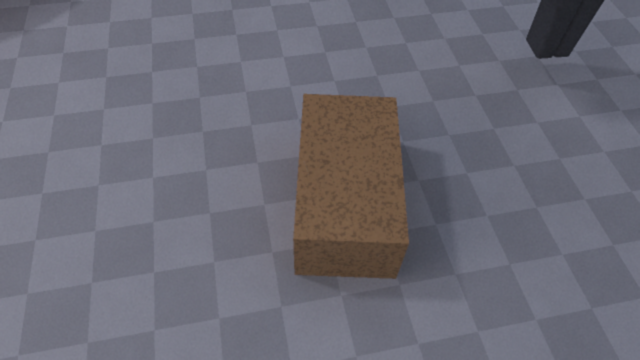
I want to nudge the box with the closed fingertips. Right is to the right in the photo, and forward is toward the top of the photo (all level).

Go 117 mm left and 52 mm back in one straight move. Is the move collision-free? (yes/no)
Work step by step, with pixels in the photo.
Path of the gripper's tip: (547, 46) to (289, 126)
Height above the table: 14 mm to 14 mm
After 94 mm, a finger hits the box at (353, 95).
Answer: no
